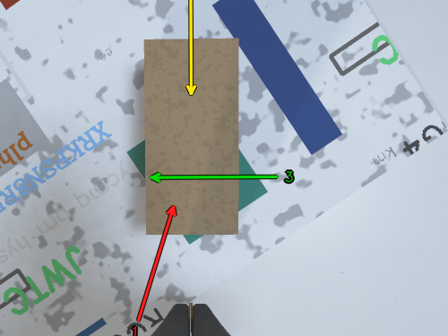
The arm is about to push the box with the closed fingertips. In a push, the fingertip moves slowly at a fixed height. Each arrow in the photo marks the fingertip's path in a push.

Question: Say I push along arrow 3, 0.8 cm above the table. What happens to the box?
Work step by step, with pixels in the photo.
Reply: The push goes from [276, 176] to [151, 177].
In the photo, it goes mostly left.
The center of mass is at [191, 142].
The push's line passes below the center of mass.
Pushing left, below the center of mass, turns it clockwise.
Answer: It slides, and turns clockwise by about 55° (seen from above).
